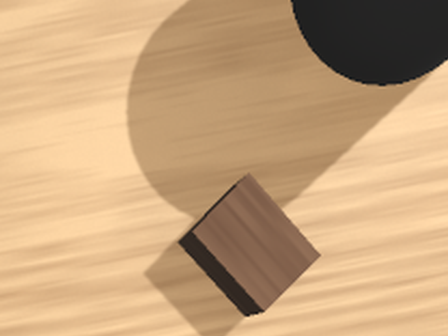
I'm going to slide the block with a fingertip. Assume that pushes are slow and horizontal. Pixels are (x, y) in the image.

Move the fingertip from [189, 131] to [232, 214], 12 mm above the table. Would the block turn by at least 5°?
No

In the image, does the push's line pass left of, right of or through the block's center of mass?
Through it

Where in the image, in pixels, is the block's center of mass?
[247, 248]

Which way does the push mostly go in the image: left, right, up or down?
down
